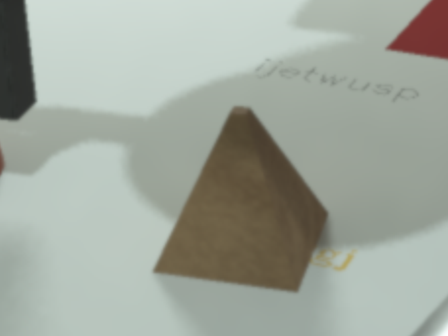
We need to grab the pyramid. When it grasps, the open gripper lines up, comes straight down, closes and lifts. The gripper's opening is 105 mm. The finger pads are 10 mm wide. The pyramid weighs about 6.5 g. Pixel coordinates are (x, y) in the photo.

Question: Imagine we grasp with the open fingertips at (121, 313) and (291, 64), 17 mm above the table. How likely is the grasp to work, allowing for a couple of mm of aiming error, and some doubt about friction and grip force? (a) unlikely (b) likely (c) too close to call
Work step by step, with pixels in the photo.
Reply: Way in: clear.
The fingers overlap it by 14 mm from their tips.
Width at the pads: 15 mm
Once gripped, the pads press on it about 25° from head-on.
Weight: about 6.5 g
Center of mass: (242, 206), 4 mm horizontally from the middle of where it's gripped
The pads can hold that.
Answer: b
